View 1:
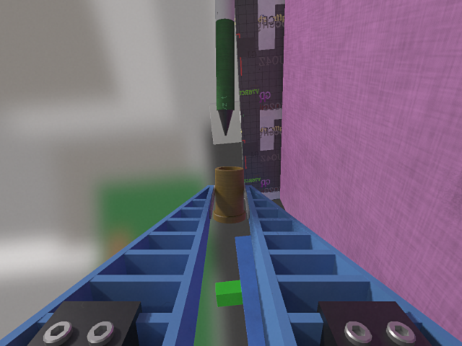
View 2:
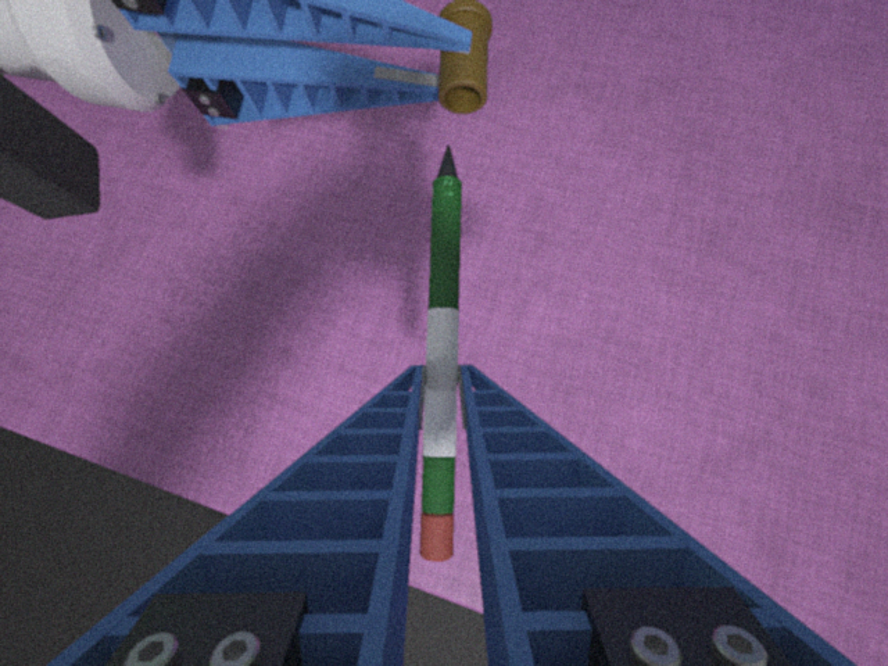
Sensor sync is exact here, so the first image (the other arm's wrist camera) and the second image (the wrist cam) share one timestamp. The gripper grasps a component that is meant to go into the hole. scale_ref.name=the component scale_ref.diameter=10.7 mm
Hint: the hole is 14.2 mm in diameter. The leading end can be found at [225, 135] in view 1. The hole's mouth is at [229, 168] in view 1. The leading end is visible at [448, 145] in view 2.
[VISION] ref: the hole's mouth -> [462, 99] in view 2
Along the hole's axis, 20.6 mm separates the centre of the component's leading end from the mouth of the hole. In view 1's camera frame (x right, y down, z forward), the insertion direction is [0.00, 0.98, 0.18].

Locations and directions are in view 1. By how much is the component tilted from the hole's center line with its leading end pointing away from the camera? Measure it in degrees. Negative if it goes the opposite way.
0
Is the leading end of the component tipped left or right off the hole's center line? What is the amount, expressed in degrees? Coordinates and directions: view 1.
0°
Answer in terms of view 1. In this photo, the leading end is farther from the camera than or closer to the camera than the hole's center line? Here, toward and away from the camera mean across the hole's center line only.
closer
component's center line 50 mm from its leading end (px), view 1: [225, 46]
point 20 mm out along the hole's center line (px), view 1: [229, 136]
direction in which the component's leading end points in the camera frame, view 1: [0.00, 0.98, 0.18]
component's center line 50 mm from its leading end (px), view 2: [444, 278]
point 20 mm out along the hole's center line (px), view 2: [461, 148]
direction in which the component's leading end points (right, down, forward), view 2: [0.03, -0.99, 0.17]
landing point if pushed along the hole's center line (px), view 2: [449, 94]
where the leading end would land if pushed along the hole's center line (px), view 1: [225, 169]
